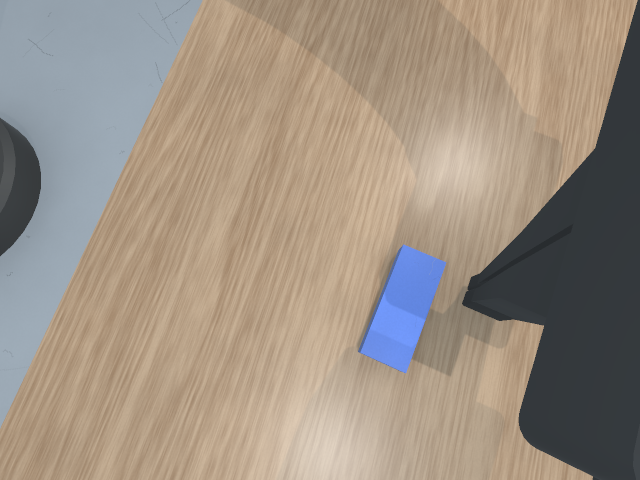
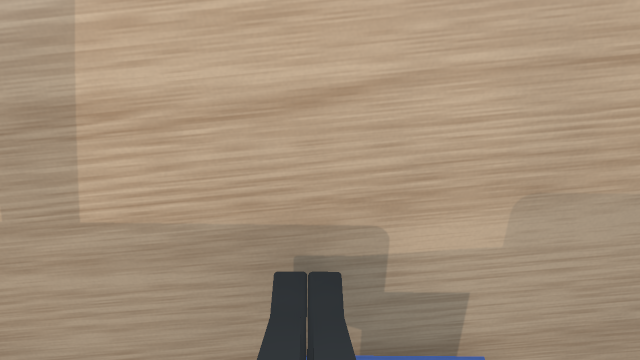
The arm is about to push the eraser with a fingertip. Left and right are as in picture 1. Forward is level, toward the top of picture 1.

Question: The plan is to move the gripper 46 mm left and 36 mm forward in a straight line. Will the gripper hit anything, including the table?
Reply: Yes.
